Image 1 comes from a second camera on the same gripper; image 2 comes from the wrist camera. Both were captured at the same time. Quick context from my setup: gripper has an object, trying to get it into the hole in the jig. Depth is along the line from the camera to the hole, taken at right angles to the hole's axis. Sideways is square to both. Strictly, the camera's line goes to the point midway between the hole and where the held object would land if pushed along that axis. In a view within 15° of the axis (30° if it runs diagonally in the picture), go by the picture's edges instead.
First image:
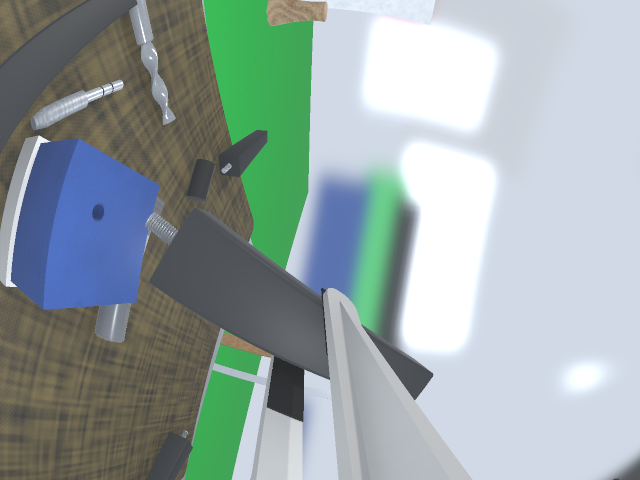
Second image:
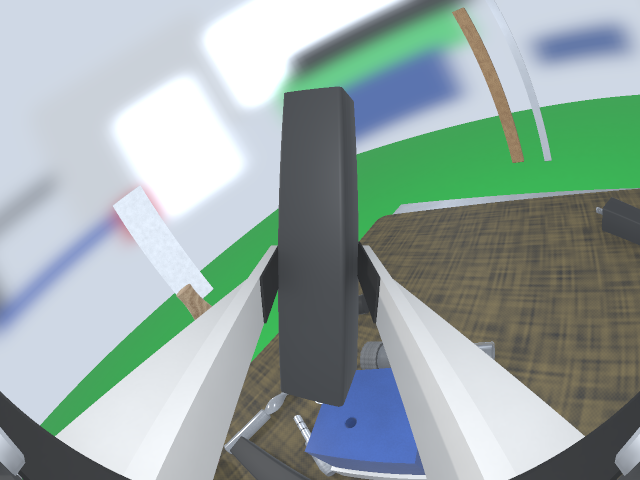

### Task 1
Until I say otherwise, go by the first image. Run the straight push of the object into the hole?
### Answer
Not yet. Tilt the object's back end 24° toward the top of the picture and 19° toward the viewer, pivoting on its tip. Move the object 1 mm toward the bottom of the picture. Then slide it straight in.

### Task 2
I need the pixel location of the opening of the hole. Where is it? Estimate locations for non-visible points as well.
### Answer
(98,212)

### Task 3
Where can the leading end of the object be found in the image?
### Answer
(150,219)

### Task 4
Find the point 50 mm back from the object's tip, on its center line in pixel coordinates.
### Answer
(273,307)

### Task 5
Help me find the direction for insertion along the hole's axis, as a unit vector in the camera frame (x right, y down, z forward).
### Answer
[-0.98, -0.17, 0.07]

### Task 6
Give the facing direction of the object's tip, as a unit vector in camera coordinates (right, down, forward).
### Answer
[-0.79, -0.57, -0.21]

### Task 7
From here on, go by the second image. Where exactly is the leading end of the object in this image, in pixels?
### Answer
(320,399)

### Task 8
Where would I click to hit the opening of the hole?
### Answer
(350,422)

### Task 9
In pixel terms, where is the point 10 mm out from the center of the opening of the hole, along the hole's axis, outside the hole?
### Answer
(342,415)

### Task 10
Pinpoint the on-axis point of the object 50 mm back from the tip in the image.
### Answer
(320,304)

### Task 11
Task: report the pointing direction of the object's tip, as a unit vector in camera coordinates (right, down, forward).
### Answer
[0.00, 0.97, 0.25]

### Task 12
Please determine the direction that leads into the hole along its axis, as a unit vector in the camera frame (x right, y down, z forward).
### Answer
[0.48, 0.80, 0.36]

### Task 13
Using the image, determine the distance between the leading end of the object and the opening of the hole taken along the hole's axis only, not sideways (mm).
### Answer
29 mm

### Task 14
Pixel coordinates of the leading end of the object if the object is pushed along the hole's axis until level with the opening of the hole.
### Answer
(348,423)

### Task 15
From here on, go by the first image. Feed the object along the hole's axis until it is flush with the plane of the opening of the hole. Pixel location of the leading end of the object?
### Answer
(98,209)

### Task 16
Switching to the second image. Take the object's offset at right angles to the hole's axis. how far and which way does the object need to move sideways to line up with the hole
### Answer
1 mm right
